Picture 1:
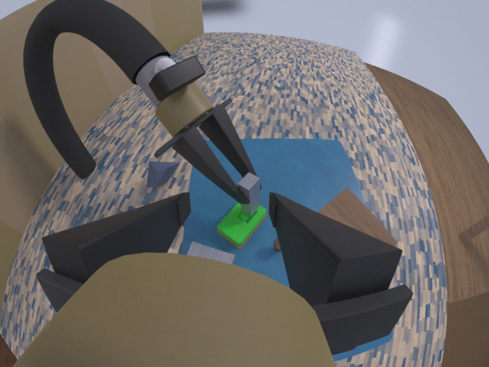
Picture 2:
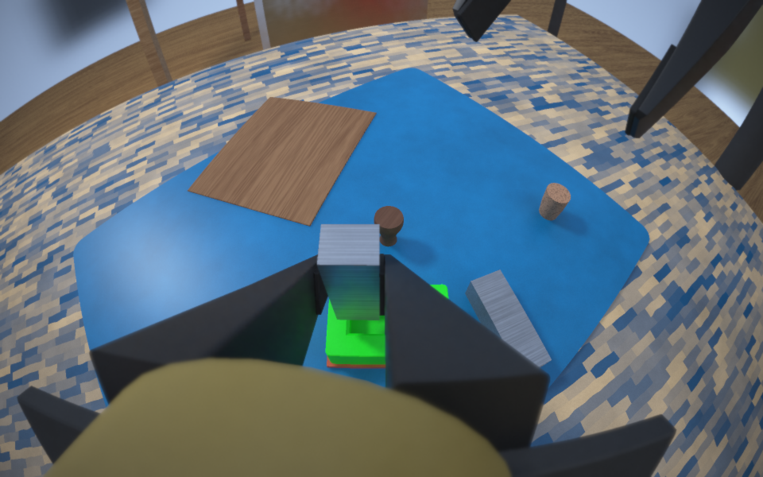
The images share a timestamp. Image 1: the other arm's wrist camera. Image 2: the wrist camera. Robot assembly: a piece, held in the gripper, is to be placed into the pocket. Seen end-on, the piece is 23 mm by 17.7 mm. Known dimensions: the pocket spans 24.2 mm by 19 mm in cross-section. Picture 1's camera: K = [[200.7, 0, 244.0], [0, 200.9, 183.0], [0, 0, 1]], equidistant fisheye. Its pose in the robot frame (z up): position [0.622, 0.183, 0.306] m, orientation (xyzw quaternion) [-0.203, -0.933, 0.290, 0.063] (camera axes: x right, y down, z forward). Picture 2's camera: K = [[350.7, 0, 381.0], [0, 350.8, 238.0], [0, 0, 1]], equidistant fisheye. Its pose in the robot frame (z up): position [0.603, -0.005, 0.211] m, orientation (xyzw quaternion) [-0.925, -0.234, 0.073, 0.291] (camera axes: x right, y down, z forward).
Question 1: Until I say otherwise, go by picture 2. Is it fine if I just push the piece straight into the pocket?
Not yet. Tilt the piece's tail end 4.6 degrees away from the viewer, pivoting on its tip. Move the piece 6.0 mm to the right and 3.4 mm toward the viewer. Then push it straight in.
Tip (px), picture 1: (250, 208)
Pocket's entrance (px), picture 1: (246, 213)
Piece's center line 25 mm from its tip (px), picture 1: (250, 199)
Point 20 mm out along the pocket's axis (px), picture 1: (247, 207)
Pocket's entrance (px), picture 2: (370, 317)
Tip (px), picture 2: (358, 304)
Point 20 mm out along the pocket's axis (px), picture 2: (369, 303)
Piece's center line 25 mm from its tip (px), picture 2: (355, 287)
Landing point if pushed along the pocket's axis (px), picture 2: (359, 313)
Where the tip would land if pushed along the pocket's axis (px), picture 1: (250, 211)
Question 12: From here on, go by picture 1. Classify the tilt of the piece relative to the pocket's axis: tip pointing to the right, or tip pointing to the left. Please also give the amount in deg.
3.9 degrees right
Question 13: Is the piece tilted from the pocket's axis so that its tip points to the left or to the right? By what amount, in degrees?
3.9 degrees right
